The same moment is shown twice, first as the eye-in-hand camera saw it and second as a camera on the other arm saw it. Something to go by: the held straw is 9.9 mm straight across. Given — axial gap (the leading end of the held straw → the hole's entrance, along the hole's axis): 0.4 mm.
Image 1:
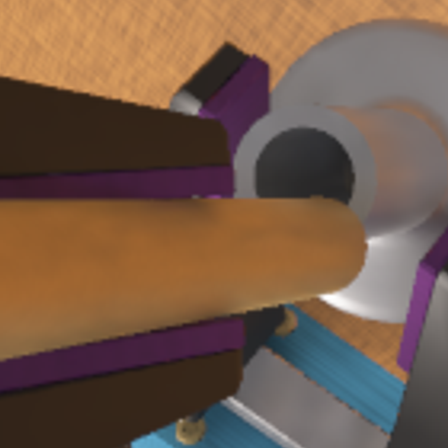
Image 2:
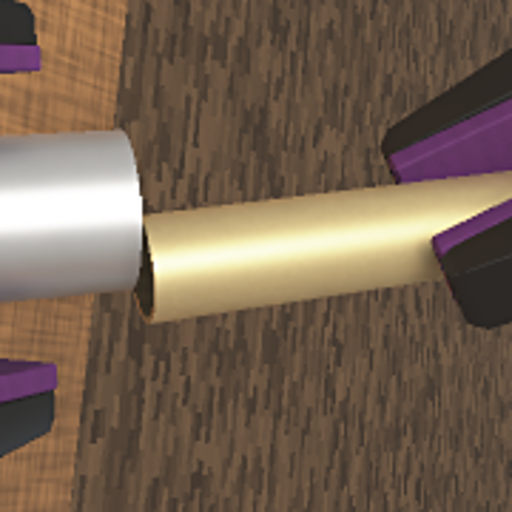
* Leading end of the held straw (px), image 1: (319, 246)
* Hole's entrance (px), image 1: (304, 178)
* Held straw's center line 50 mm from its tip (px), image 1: (68, 272)
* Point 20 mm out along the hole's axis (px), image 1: (229, 185)
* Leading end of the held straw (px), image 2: (141, 269)
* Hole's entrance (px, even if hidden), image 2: (124, 210)
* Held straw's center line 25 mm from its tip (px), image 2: (392, 235)
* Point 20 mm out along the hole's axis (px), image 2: (324, 195)
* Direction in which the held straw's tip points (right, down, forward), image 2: [-0.91, 0.09, -0.41]
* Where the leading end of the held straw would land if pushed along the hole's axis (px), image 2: (137, 270)
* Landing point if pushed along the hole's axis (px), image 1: (321, 246)
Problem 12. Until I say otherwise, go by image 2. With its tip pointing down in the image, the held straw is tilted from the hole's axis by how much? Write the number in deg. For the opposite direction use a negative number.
3
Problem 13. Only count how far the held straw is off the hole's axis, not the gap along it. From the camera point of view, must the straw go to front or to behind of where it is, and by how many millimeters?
To behind, 4 mm
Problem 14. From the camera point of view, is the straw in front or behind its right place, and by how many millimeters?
In front, 4 mm
